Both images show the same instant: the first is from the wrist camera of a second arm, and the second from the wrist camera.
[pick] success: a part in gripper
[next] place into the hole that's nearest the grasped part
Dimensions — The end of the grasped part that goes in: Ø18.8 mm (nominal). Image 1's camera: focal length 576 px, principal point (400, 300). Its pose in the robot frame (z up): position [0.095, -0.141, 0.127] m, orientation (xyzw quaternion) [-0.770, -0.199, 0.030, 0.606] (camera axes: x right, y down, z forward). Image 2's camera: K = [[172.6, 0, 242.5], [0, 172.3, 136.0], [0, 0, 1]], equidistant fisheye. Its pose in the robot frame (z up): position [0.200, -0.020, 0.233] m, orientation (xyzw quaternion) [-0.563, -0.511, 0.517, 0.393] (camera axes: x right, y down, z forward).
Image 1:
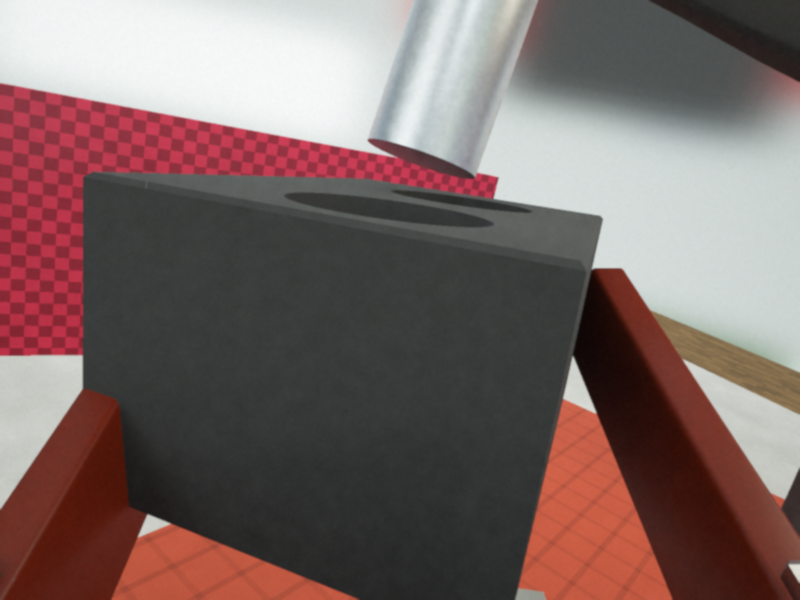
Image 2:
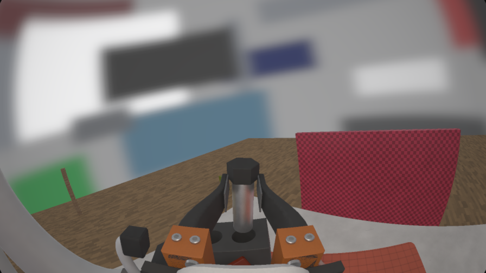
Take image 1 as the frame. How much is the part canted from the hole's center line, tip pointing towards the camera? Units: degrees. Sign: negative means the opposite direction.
8
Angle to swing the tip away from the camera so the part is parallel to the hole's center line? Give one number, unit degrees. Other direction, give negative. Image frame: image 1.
8
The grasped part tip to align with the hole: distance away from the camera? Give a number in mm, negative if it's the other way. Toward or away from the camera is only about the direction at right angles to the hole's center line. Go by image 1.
-1.9
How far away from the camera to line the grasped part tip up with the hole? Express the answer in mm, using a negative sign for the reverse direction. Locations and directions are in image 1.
-1.9
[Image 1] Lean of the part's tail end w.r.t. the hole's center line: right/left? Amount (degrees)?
right, 11 degrees
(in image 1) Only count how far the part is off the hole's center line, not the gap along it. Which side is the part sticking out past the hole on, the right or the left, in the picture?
left
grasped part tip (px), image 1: (421, 159)
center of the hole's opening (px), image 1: (461, 200)
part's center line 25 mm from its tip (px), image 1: (472, 8)
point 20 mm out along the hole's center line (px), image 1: (482, 71)
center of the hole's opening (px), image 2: (243, 235)
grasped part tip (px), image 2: (243, 226)
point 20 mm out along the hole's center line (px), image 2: (239, 218)
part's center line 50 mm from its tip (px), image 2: (243, 183)
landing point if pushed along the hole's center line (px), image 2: (243, 230)
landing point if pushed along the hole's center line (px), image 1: (416, 193)
